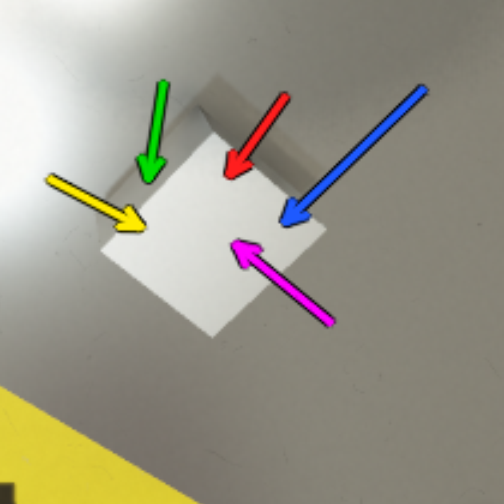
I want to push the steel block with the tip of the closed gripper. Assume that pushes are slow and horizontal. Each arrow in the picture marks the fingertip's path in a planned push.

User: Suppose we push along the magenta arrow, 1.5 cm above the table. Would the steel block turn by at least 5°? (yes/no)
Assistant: no
